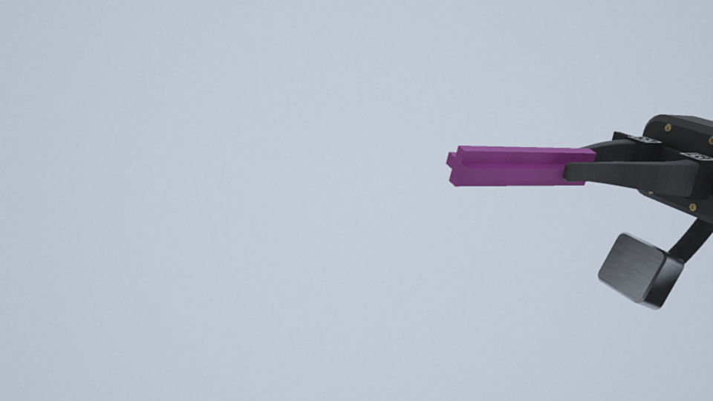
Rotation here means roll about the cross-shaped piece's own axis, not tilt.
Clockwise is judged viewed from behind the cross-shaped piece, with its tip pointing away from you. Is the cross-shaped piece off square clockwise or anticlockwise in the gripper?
anticlockwise
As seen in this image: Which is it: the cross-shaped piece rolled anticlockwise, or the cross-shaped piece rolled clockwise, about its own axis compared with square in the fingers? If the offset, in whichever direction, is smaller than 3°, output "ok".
clockwise
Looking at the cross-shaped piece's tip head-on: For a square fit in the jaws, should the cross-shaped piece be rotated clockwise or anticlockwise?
anticlockwise
